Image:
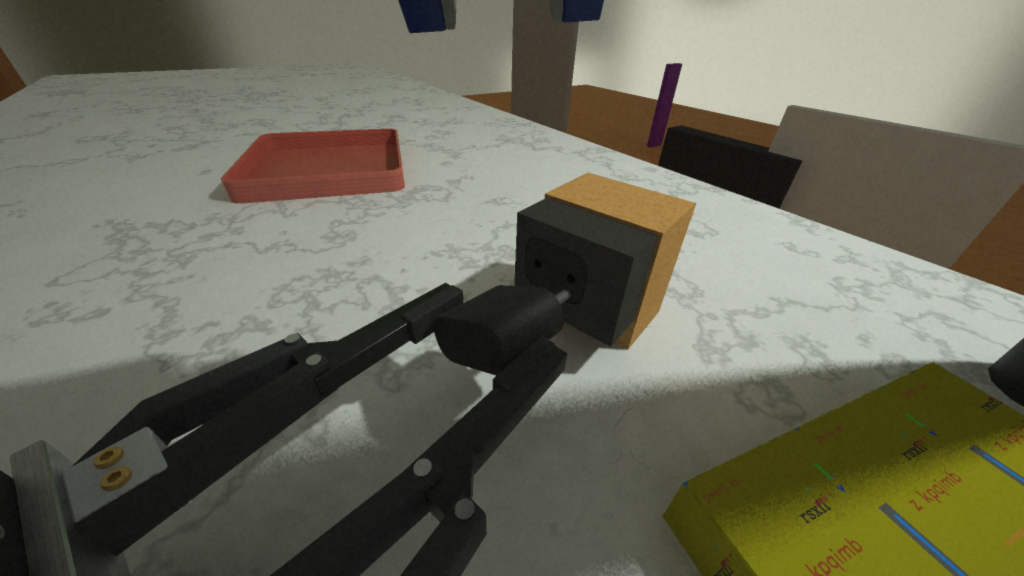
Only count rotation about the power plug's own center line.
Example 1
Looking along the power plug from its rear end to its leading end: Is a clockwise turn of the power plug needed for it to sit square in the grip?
Yes
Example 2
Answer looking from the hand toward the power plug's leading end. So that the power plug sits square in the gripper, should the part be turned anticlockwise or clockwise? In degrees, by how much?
24° clockwise
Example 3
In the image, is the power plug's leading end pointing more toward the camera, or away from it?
Away
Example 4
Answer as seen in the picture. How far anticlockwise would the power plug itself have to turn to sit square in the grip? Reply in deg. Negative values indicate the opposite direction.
-24
